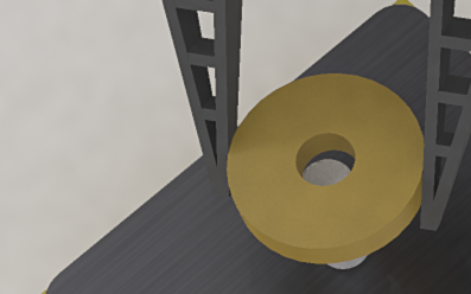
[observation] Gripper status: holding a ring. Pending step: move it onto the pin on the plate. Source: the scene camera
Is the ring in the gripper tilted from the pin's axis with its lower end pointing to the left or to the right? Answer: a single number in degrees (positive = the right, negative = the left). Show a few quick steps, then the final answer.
Lower end at (331, 176)
10 mm back along its center line: (324, 156)
If it were straight, that would be at (326, 156)
The difference has a component of 1.7 px to the left
At about 4.19 px/mm, that's 1.7 / 4.19 = 0.4 mm
Its rear end leans asin(0.4 / 10) = 2° that way, so its lower end points to the right
Answer: 2
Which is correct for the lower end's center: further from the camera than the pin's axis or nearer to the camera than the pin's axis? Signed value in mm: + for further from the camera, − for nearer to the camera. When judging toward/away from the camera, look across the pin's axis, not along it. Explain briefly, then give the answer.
Lower end at (331, 176), pin at (325, 181)
Gap along the axis ≈ 1.5 mm
Pushed straight on, it lands at (332, 179)
Its miss has a component of 0.3 px further from the camera
Scale that way ≈ 3.58 px/mm
Offset = 0.3 / 3.58 = 0.1 mm
Answer: 0.1
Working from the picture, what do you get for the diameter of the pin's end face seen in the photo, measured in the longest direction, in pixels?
45 px
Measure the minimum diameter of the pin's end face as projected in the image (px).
39 px
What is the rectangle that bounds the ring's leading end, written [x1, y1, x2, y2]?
[234, 91, 428, 263]
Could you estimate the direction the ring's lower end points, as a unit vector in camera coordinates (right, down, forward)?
[0.08, 0.40, 0.91]
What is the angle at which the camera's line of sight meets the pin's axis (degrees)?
29°
